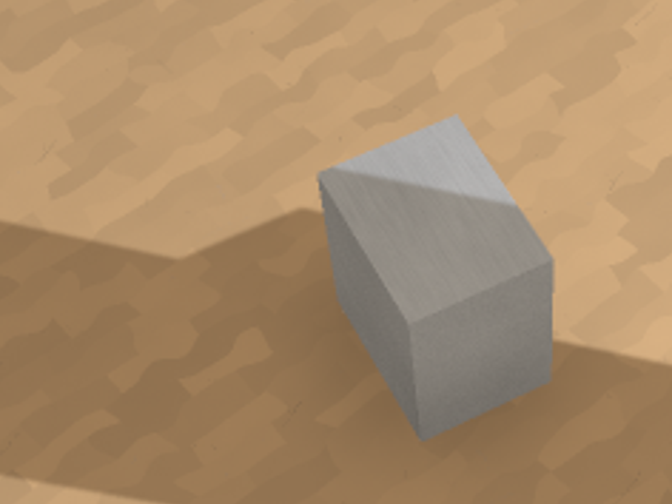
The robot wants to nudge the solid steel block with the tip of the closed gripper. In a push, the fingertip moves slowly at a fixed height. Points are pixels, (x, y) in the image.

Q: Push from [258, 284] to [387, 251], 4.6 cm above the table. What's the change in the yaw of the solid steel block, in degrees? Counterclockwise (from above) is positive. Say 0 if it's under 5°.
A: -12
